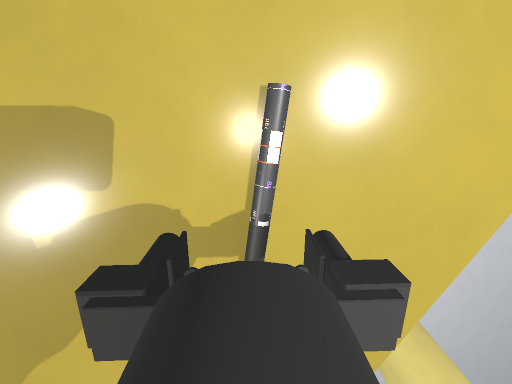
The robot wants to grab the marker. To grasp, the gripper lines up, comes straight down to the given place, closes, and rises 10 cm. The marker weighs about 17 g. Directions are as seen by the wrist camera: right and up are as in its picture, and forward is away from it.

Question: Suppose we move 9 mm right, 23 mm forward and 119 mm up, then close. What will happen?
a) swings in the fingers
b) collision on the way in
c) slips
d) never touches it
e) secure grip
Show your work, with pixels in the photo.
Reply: Open fingertips: [212, 53] and [311, 54]
Their height above the table: 13 mm
Way in: clear.
Between the pads: nothing. They close 5 mm to the side of it.
Answer: d

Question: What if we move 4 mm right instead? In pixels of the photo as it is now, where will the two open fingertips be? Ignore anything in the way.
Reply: [196, 250] and [311, 248]

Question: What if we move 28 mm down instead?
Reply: [188, 302] and [304, 299]
